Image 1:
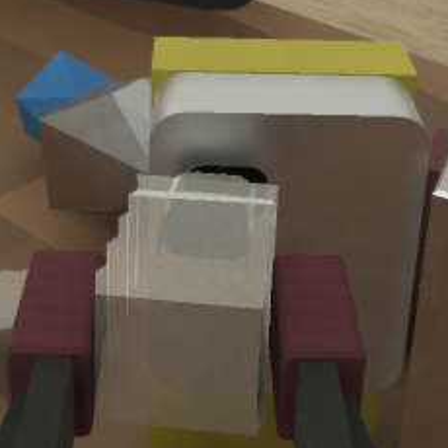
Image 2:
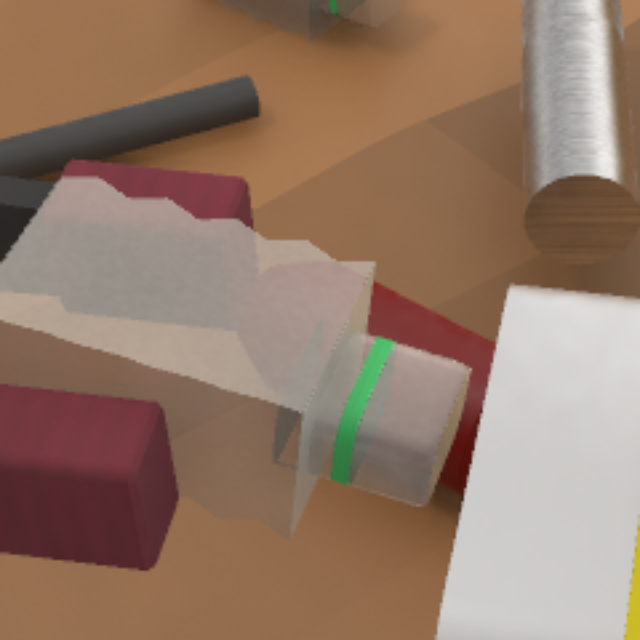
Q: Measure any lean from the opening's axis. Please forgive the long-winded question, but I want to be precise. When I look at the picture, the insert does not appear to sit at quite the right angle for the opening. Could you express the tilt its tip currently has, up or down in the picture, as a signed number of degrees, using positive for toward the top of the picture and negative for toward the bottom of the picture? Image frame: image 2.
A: -10°
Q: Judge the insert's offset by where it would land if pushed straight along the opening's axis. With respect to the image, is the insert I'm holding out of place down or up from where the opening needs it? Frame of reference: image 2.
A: up
